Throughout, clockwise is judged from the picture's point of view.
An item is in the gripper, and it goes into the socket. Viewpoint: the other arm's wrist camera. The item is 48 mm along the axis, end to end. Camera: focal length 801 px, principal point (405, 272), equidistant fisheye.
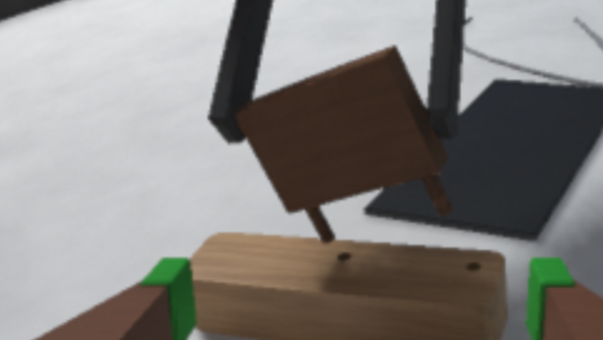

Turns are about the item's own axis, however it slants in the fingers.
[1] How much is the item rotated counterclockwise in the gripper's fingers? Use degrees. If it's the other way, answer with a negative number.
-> -9
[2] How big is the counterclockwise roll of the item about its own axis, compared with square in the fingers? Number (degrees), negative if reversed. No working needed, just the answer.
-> -9
